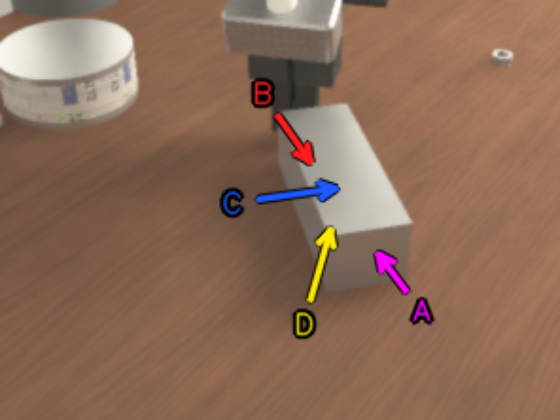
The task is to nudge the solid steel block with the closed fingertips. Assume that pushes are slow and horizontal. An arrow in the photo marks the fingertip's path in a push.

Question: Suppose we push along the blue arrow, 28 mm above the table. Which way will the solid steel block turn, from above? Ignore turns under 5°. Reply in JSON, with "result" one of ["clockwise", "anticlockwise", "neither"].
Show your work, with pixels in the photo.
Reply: The push goes from (258, 199) to (335, 188).
In the photo, it goes mostly right.
The center of mass is at (337, 189). Projected to the push's height, it's at (338, 173).
The push's line passes below the center of mass.
Pushing right, below the center of mass, turns it counterclockwise.
Answer: {"result": "anticlockwise"}
